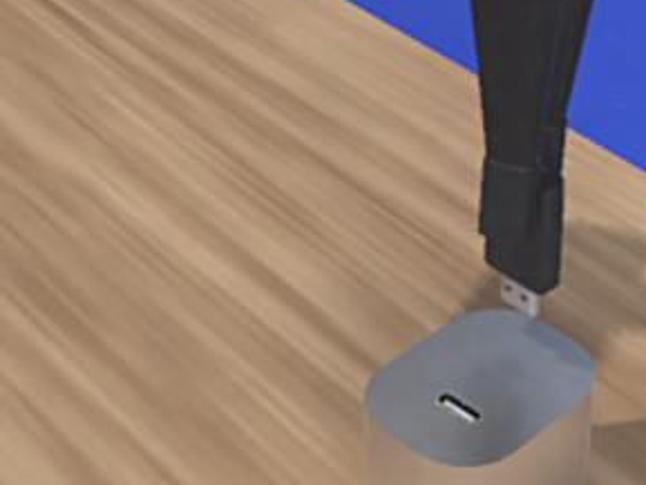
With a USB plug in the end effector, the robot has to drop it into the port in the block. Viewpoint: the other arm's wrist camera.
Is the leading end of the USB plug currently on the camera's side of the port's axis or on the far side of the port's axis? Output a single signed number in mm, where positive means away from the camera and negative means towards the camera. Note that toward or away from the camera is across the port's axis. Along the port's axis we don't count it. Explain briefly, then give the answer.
Bottom at (519, 304), port at (459, 407)
Gap along the axis ≈ 8.4 mm
Pushed straight in, it lands at (517, 341)
Its miss has a component of 69.5 px away from the camera
Scale that way ≈ 3.78 px/mm
Offset = 69.5 / 3.78 = 18.4 mm
Answer: 18.4

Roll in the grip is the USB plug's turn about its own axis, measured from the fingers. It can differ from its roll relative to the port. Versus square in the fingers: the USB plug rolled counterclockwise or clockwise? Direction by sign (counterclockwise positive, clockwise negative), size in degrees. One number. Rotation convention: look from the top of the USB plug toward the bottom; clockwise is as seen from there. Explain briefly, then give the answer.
Across its bottom, its midline runs from (503, 294) to (536, 315)
Square in the fingers, that would run from (498, 299) to (541, 310)
So it's rolled about 24° clockwise
Answer: -24

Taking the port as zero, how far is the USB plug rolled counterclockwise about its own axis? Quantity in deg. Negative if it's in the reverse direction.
-3

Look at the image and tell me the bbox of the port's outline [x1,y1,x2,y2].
[438, 393, 480, 421]

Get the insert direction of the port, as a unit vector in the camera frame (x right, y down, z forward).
[-0.03, 0.86, 0.51]

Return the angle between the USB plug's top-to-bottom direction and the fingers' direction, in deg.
3 deg

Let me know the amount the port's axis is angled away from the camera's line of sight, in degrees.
48 deg

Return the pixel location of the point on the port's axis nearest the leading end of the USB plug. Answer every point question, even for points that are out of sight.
(461, 369)
